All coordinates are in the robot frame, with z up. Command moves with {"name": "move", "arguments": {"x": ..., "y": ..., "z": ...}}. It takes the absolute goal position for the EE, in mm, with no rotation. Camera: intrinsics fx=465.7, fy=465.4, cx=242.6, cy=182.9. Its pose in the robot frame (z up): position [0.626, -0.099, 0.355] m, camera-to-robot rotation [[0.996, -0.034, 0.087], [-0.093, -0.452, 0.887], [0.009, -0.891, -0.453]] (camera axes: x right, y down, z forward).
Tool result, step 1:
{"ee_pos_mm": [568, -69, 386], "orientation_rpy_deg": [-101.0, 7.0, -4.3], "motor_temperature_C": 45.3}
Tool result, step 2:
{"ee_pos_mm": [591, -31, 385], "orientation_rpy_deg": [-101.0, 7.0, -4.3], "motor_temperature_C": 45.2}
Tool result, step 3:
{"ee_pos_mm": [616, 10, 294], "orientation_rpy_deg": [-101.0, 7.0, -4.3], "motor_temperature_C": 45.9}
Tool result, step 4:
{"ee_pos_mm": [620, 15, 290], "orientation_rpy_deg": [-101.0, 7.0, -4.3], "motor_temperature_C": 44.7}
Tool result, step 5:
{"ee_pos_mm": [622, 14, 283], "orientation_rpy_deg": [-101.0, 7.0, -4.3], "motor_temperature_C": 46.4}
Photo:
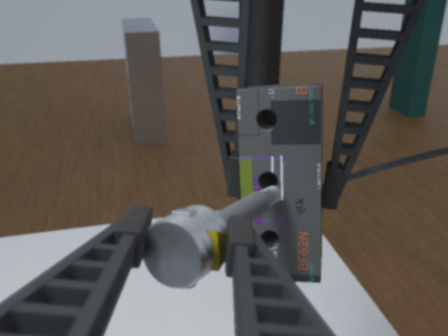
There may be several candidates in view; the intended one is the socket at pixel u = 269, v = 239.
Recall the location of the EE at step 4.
[620, 15, 290]
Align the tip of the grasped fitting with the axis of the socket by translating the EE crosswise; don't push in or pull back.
{"name": "move", "arguments": {"x": 620, "y": 10, "z": 263}}
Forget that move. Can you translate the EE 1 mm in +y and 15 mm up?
{"name": "move", "arguments": {"x": 622, "y": 15, "z": 298}}
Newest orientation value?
[-101.0, 7.0, -4.3]
